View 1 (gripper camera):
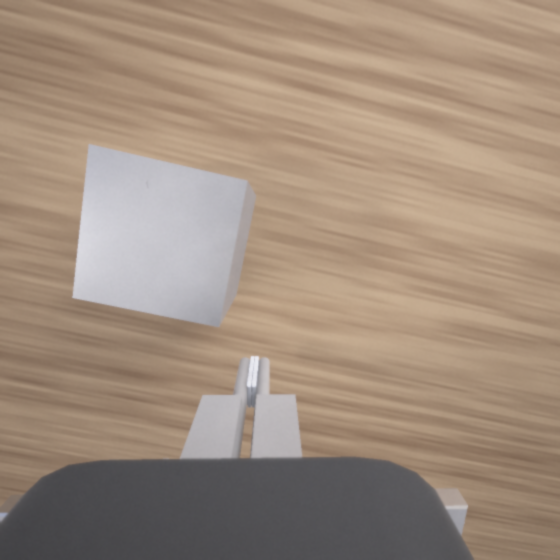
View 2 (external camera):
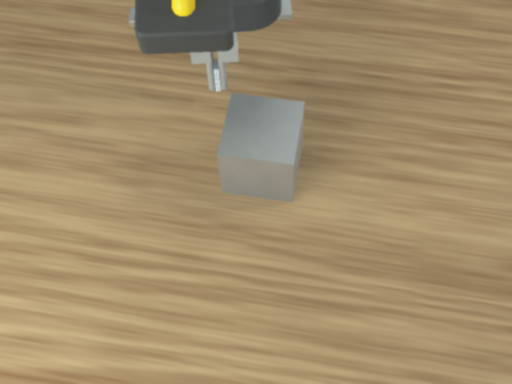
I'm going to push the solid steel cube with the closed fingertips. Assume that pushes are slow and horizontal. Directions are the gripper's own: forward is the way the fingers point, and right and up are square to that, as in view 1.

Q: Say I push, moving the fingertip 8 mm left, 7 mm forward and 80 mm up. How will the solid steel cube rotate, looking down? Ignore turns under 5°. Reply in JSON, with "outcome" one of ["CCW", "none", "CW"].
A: {"outcome": "CCW"}
